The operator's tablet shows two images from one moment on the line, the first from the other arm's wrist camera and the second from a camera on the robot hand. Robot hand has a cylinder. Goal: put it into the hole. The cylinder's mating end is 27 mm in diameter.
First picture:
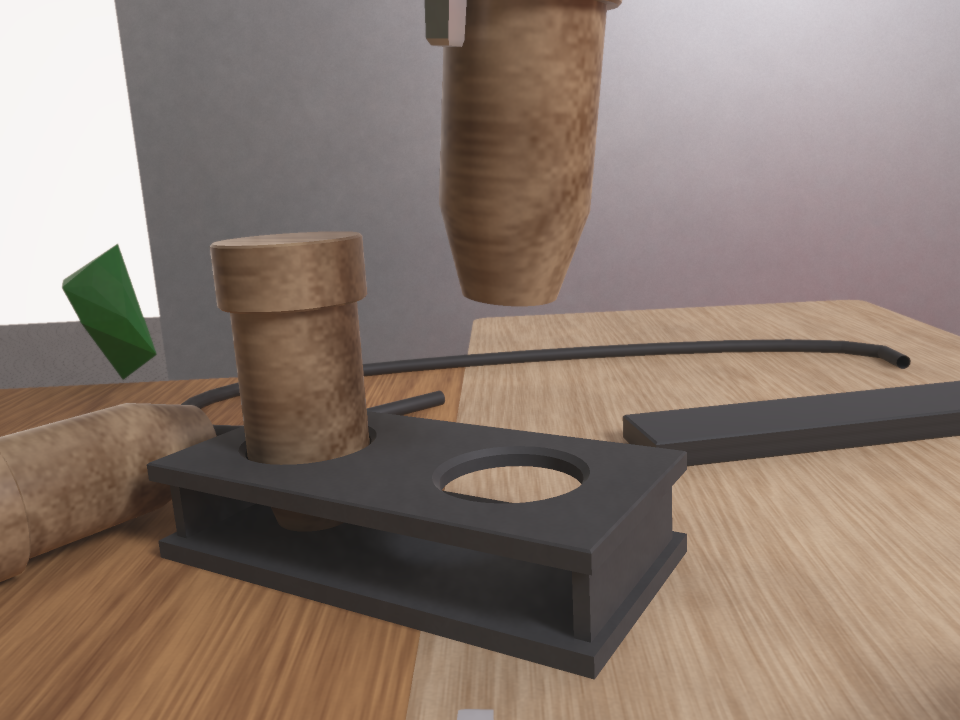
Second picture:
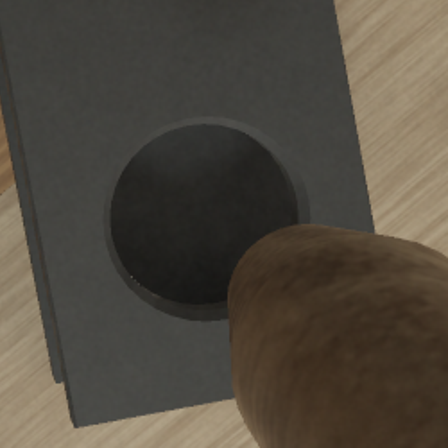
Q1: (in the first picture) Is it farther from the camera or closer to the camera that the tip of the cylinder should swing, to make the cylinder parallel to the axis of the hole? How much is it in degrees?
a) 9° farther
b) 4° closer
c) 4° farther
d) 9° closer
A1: b

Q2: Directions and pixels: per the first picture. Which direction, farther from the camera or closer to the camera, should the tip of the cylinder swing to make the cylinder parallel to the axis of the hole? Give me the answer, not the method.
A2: closer

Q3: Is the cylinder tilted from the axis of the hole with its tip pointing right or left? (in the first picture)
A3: left

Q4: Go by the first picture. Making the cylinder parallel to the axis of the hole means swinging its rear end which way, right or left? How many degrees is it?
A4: 6° left

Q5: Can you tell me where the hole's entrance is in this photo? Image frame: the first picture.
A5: (510, 472)

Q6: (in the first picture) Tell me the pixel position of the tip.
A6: (509, 294)

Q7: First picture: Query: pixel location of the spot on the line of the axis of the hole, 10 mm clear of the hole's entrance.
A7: (508, 422)

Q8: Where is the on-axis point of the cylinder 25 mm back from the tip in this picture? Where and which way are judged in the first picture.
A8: (517, 155)

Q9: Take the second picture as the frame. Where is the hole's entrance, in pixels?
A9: (206, 219)

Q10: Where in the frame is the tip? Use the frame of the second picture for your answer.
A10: (302, 295)

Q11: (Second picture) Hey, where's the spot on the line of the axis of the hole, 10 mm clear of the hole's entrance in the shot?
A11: (227, 235)

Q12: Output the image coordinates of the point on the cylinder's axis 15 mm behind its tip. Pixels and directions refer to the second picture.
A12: (359, 357)

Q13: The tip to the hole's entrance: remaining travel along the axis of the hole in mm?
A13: 35 mm

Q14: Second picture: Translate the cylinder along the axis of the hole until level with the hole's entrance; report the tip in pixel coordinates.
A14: (213, 226)

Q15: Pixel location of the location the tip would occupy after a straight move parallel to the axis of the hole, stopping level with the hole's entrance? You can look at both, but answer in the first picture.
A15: (517, 471)

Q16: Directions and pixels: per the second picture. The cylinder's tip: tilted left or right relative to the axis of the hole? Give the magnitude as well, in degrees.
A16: 0°

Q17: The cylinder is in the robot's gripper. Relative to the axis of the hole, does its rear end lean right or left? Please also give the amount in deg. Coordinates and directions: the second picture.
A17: 0°
